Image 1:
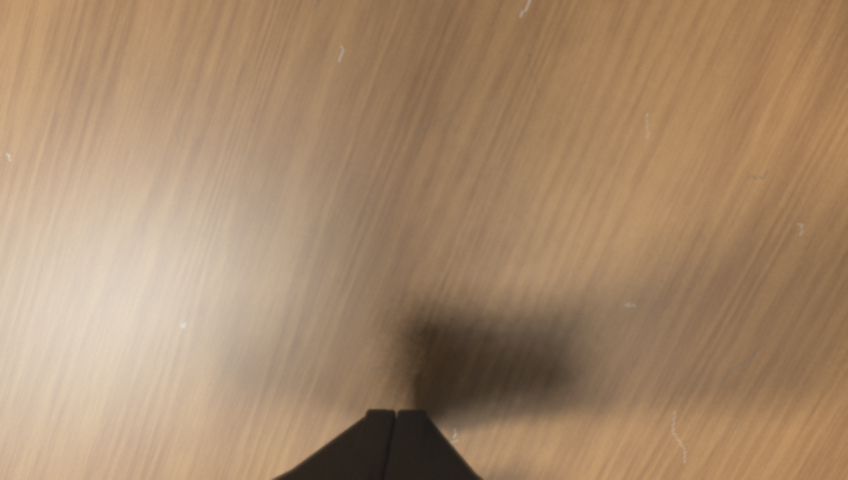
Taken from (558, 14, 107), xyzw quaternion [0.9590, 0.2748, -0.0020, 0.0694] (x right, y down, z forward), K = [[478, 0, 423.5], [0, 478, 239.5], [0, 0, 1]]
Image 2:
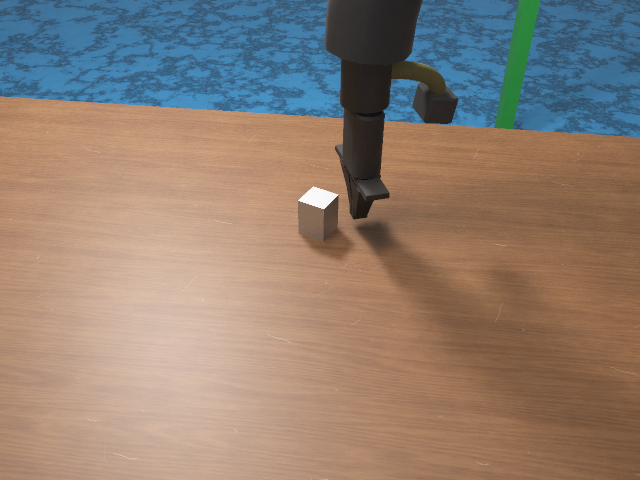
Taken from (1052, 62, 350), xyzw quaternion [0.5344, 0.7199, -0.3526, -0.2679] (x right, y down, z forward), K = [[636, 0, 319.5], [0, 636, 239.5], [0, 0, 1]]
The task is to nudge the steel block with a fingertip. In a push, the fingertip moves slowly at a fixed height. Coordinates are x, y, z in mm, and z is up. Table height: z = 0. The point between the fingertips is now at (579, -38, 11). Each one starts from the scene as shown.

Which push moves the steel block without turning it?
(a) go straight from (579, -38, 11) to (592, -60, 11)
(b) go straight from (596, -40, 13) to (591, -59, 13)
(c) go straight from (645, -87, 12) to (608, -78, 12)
(a)

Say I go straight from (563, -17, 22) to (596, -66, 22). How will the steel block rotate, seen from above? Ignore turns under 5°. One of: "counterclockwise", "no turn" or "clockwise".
no turn
